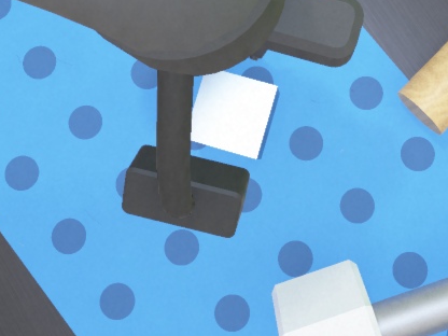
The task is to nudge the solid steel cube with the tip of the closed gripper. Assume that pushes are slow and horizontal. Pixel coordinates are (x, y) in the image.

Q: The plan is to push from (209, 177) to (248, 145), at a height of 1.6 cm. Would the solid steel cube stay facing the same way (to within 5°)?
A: No.

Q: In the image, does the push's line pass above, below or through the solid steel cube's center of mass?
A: Below it

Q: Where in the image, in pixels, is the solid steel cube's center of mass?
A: (234, 114)

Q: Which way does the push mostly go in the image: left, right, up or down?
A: right
